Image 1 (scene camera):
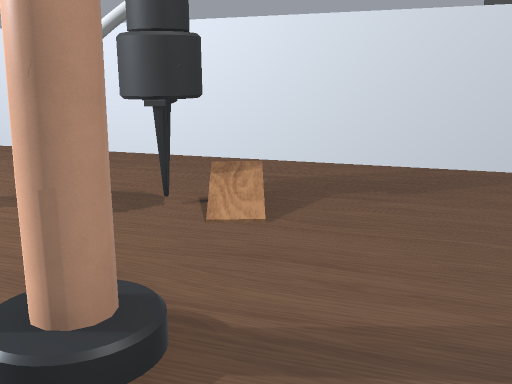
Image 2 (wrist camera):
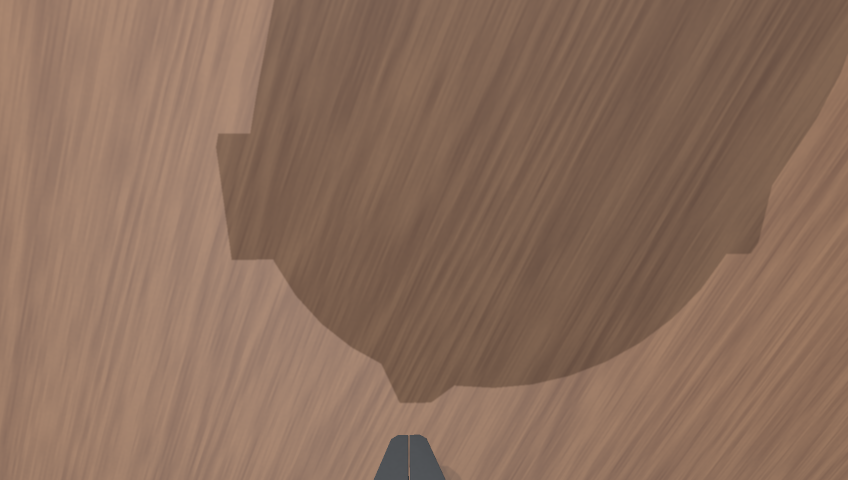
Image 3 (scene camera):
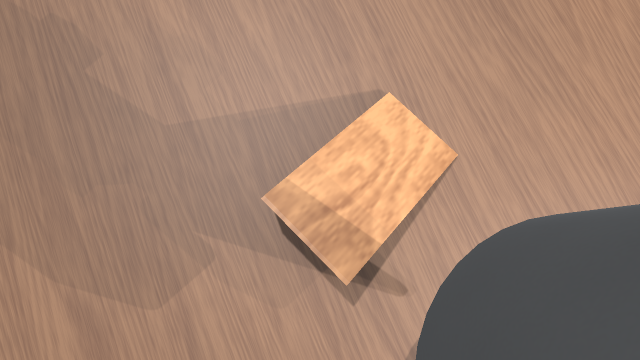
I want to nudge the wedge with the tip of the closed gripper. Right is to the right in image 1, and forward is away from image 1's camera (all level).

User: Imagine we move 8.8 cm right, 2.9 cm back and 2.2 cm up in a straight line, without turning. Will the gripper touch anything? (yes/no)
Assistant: yes
